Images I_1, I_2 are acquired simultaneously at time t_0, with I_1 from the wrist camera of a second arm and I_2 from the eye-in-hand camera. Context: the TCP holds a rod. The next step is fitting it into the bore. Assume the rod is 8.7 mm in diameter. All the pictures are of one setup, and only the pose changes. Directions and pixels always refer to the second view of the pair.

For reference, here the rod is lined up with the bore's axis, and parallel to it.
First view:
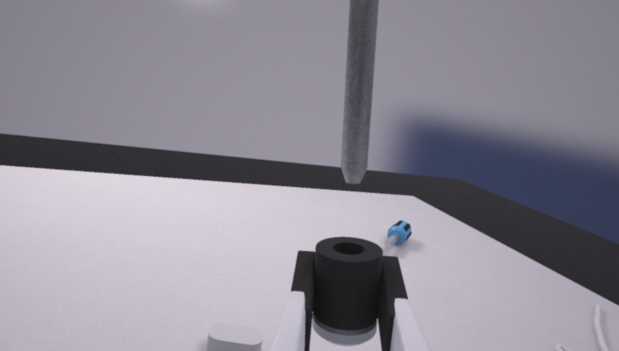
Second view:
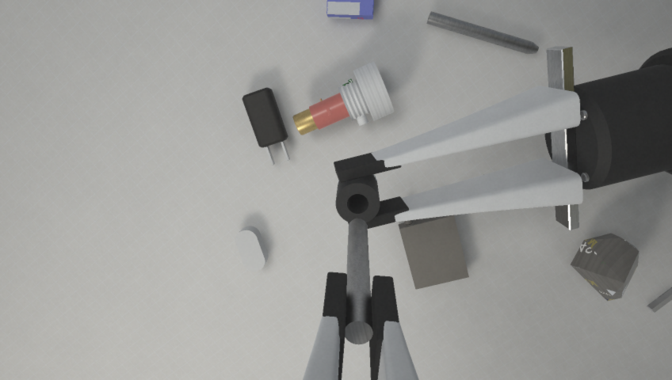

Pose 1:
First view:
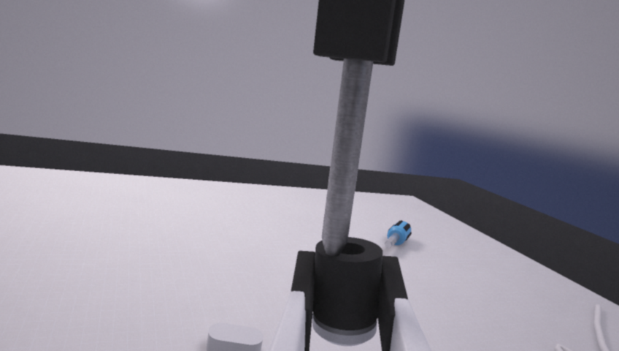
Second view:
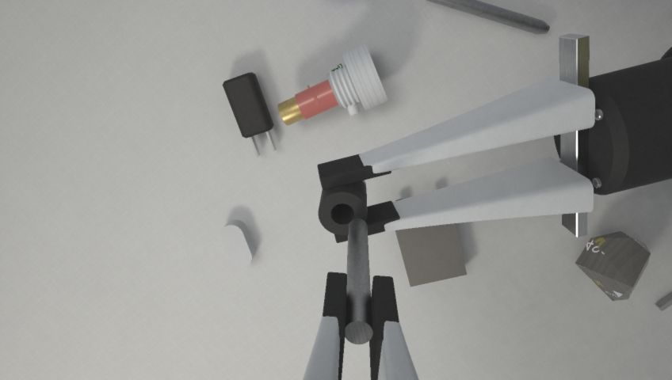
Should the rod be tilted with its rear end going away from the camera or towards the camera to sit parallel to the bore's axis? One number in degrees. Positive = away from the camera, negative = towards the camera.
4

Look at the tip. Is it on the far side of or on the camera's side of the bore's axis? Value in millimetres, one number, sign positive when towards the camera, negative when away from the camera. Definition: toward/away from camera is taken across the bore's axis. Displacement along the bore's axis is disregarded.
-3.9
